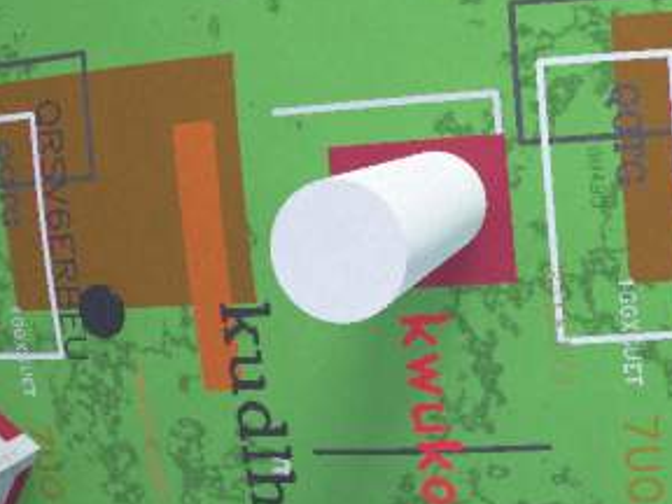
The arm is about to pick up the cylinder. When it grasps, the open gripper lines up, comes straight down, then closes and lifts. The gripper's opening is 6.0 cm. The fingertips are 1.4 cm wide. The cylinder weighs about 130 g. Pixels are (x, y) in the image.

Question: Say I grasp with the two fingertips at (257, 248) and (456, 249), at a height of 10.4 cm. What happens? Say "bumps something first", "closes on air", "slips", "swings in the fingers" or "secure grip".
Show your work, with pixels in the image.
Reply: Way in: clear.
The fingers overlap it by 1.5 cm from their tips.
Width at the pads: 3.8 cm
Once gripped, the pads press on it head-on.
Weight: about 130 g
Center of mass: (394, 223), 0.2 cm horizontally from the middle of where it's gripped
The pads can hold that.
Answer: secure grip
